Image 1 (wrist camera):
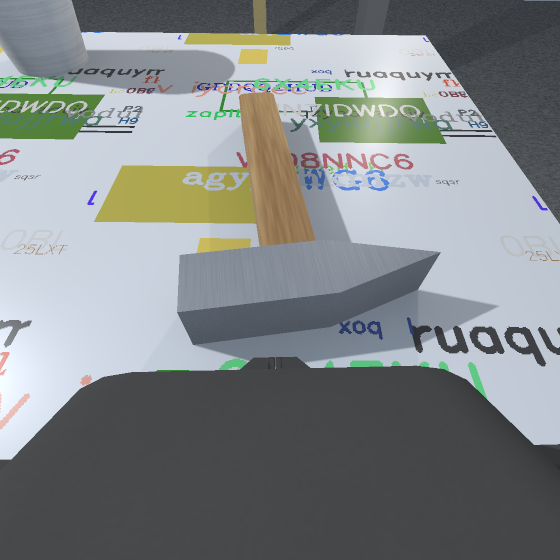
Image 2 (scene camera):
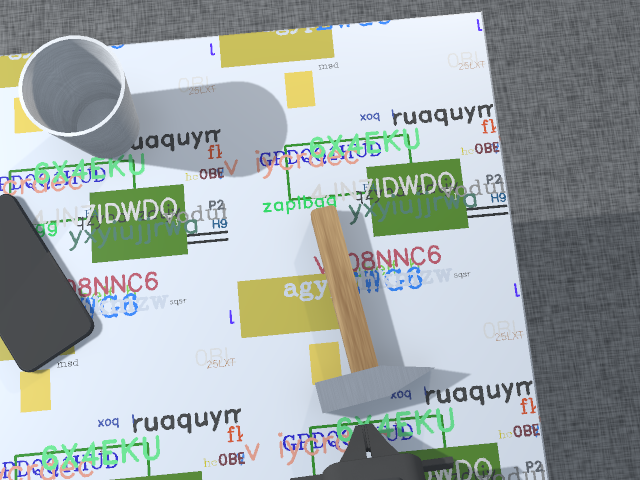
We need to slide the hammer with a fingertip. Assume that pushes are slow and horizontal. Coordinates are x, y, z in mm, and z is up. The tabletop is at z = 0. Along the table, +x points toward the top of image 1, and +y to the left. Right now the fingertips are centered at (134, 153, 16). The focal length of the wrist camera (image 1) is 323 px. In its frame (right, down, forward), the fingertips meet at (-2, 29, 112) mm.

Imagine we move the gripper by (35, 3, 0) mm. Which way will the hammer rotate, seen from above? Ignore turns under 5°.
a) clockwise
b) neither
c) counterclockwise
a

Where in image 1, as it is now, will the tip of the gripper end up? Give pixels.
(269, 282)

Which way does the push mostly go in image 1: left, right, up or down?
up

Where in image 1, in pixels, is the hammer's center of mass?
(285, 274)

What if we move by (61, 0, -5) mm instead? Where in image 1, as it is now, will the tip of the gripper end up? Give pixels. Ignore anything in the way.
(276, 243)

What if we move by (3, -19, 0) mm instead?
(327, 356)

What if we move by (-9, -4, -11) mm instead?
(284, 399)
